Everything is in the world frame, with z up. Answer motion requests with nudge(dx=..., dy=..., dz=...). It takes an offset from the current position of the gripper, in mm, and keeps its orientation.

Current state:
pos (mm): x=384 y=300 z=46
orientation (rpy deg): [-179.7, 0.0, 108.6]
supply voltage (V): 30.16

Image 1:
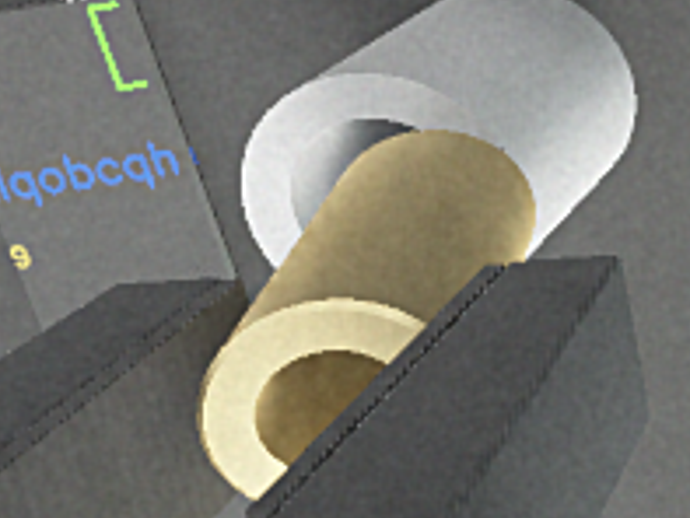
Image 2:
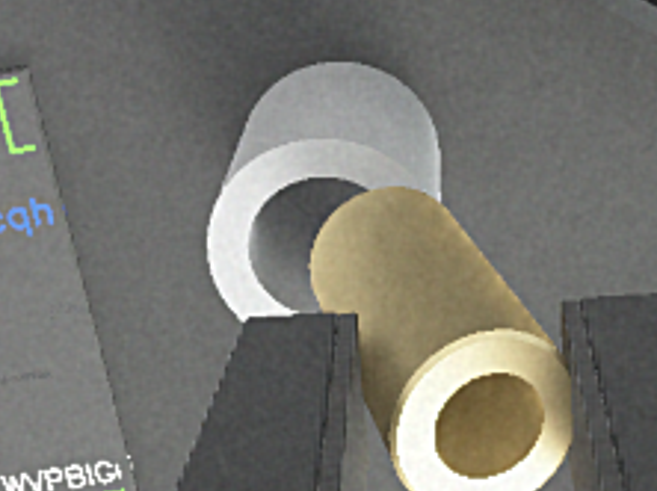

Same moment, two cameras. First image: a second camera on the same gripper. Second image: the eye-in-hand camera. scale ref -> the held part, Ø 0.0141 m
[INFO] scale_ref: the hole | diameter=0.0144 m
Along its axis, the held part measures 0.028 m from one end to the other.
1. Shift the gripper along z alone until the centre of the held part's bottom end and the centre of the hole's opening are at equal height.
nudge(dx=0, dy=0, dz=-4)
